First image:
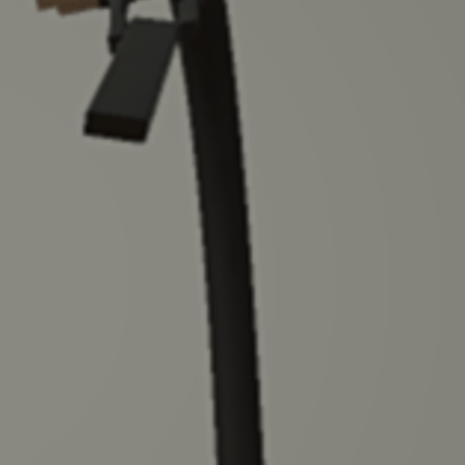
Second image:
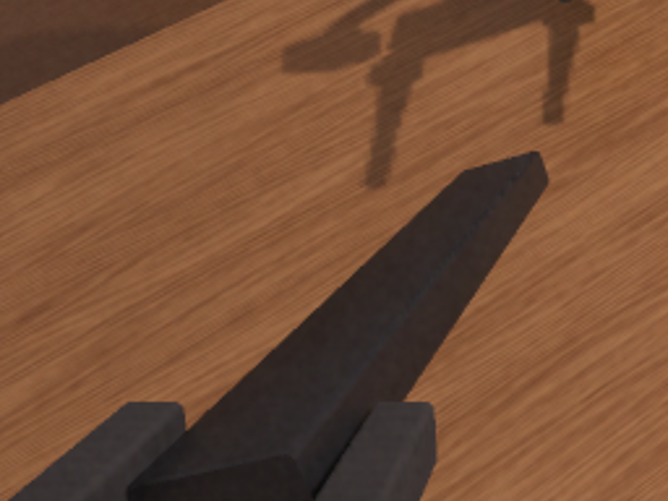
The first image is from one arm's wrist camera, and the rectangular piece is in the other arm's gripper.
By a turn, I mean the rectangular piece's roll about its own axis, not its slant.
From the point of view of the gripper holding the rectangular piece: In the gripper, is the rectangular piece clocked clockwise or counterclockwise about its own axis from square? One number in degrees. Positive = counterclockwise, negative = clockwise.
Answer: 17.1
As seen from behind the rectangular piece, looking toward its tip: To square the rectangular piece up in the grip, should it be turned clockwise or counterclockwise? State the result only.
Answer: clockwise
